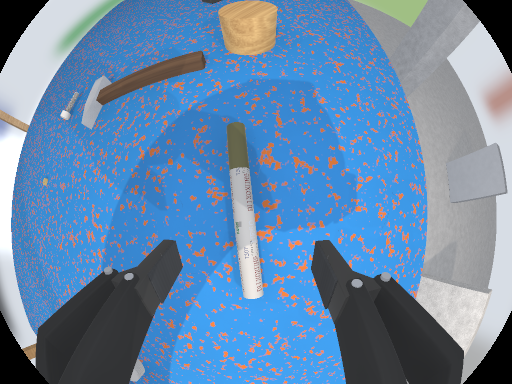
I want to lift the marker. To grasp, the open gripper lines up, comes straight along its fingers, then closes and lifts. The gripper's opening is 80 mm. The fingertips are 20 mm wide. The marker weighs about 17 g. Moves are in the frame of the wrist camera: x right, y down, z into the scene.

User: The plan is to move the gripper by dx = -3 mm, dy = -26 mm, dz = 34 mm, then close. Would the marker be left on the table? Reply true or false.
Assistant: false

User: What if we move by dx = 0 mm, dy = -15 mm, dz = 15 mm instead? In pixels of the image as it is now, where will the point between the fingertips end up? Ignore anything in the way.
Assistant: (245, 227)

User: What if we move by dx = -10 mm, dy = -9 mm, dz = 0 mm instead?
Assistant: (225, 242)
